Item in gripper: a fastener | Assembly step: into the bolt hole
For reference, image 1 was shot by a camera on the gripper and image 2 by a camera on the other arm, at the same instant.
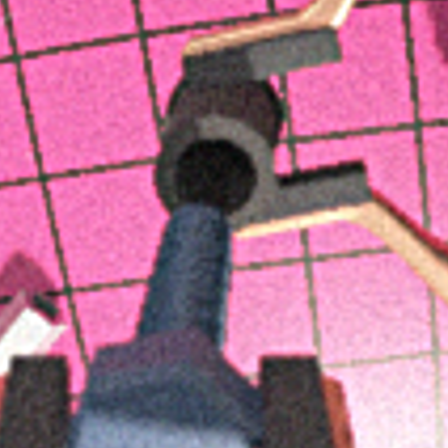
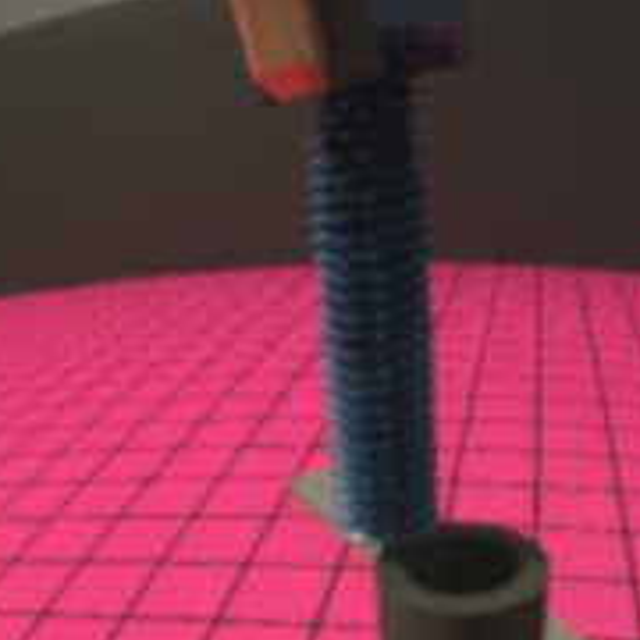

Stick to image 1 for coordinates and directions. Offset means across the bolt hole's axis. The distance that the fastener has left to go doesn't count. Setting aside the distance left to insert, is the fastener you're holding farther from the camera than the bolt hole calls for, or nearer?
Farther
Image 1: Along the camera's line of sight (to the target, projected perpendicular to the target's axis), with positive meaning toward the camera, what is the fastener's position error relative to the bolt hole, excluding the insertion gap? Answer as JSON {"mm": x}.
{"mm": -8}
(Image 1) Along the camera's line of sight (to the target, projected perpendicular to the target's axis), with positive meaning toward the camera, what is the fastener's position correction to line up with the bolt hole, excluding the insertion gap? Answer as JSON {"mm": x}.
{"mm": 8}
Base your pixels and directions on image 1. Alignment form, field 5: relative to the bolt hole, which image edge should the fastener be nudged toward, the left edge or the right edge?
Right edge
